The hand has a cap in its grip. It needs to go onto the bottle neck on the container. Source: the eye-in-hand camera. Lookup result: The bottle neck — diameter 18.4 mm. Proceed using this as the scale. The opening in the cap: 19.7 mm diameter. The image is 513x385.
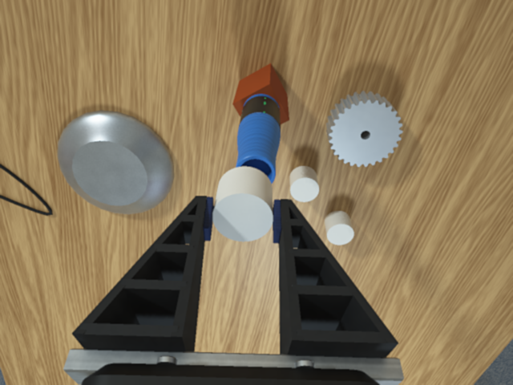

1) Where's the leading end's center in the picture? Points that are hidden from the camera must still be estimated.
[245, 189]
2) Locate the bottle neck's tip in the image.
[255, 173]
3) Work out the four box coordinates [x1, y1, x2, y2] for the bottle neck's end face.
[235, 155, 275, 191]
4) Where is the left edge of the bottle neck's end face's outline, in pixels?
[235, 171]
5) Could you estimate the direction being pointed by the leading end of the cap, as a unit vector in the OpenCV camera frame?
[0.02, -0.55, 0.83]
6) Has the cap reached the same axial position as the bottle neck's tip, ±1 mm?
no
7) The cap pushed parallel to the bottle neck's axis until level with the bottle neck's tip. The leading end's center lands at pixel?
[247, 172]
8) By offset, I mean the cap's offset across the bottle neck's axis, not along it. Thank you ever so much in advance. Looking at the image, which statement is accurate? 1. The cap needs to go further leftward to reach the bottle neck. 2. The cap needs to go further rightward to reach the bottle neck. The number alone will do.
2
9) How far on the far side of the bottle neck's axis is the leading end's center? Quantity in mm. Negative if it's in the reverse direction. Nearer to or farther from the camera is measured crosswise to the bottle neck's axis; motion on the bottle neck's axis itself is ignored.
0.0
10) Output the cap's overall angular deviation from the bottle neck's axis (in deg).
2
